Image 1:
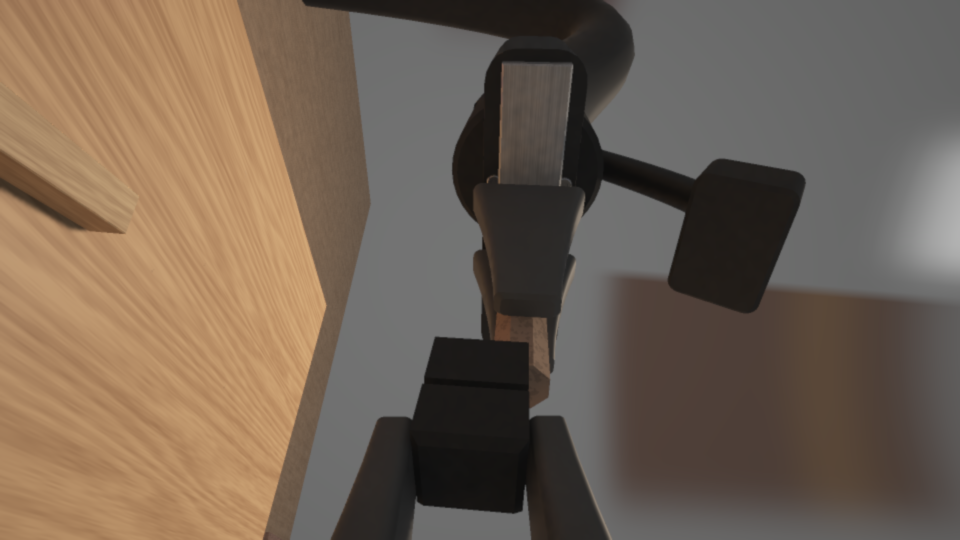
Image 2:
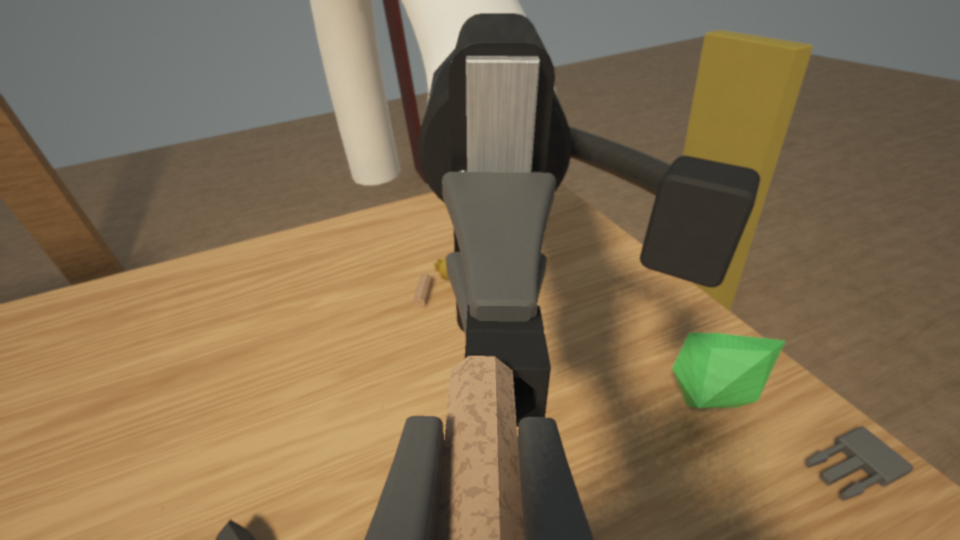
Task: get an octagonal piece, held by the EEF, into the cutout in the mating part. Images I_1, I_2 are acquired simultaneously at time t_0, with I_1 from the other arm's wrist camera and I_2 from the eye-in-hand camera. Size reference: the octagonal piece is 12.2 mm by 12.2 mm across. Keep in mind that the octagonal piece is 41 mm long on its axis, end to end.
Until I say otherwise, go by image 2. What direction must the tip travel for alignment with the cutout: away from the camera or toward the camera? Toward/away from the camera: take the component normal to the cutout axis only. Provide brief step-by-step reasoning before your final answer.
Image 2: tip at (481, 379), cutout at (506, 399)
Image 1: tip at (520, 387), cutout at (481, 373)
Let g be the gap along the axis, d the offset away from image 2's camera, and s the offset to the right in image 2
s ≈ -5.0 mm
In image 2 it looks -4.1 mm out along the axis: 0.73 g + 0.69 d + 0.02 s = -4.1
In image 1 it looks 8.4 mm across the axis (right is positive): -1.0 d - 0.04 s = 8.4
Solving: g = 2.3 mm, d = -8.2 mm
Answer: Away

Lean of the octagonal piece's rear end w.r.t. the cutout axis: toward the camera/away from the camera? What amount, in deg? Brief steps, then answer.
If it were straight, the octagonal piece would be seen about 44° from end-on
It's seen about 44° from end-on
Its rear end leans 44 - 44 = 0°
Answer: 0 degrees
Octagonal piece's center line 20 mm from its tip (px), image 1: (520, 328)
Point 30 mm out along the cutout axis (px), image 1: (491, 291)
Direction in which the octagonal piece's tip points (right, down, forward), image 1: [-0.09, 0.51, -0.86]
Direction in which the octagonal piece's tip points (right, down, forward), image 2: [0.01, -0.51, 0.86]
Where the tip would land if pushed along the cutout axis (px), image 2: (481, 371)
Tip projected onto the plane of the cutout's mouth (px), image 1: (519, 395)

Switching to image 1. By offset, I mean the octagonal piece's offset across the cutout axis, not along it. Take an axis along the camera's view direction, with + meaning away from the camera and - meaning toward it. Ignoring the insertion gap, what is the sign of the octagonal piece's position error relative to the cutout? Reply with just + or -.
+

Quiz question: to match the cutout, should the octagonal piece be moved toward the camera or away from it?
Toward it

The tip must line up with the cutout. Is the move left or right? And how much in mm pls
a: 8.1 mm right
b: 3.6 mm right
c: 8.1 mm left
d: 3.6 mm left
c

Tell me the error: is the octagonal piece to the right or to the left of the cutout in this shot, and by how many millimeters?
To the right, 8.1 millimeters
